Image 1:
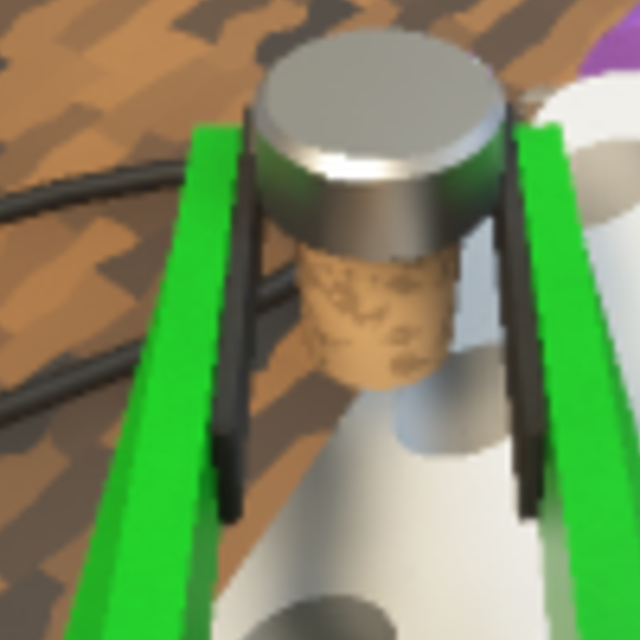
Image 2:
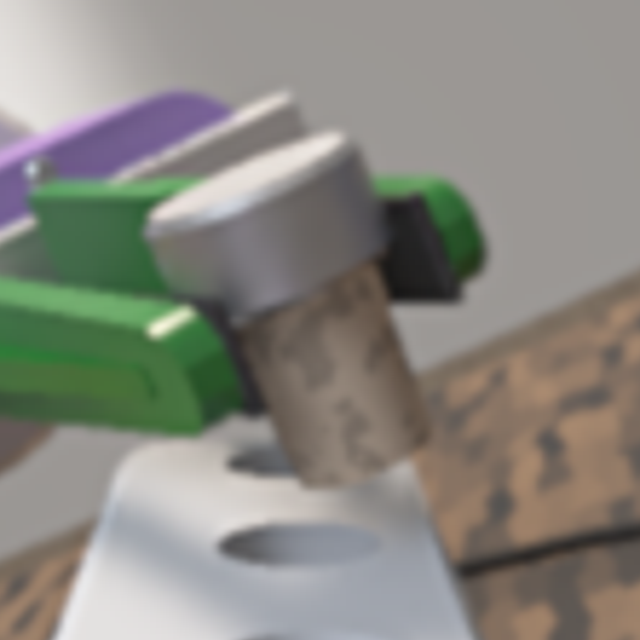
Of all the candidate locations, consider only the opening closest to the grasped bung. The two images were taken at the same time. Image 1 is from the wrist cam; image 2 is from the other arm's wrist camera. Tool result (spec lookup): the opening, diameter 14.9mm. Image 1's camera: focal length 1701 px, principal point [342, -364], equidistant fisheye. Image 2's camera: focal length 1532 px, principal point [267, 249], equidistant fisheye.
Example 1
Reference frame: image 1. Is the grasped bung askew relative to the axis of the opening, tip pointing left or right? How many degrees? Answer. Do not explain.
Left, 18.9 degrees
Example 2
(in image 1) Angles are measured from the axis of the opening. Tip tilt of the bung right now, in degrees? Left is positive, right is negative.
+18.9°
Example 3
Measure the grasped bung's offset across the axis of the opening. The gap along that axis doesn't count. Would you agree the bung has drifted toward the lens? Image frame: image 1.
No
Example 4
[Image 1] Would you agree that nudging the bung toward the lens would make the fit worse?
No
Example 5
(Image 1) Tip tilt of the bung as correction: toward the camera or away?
As correction, the tip should be tilted 12.1° toward the camera.
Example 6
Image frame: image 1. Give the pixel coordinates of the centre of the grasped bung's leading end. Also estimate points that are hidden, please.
[379, 337]
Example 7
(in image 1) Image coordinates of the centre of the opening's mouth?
[471, 398]
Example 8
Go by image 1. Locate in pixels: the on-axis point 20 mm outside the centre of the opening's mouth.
[387, 229]
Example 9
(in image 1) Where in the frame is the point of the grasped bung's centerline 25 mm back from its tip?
[378, 112]
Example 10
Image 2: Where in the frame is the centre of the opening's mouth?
[299, 543]
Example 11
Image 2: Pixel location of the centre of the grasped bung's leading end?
[365, 455]
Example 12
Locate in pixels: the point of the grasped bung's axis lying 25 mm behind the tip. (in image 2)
[256, 197]
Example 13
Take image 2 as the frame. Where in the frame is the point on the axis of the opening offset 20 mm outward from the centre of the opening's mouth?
[296, 322]
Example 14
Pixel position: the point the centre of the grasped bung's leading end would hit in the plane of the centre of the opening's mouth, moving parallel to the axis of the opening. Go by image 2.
[366, 539]
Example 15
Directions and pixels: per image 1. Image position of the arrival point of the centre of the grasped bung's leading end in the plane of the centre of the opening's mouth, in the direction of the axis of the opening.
[411, 400]
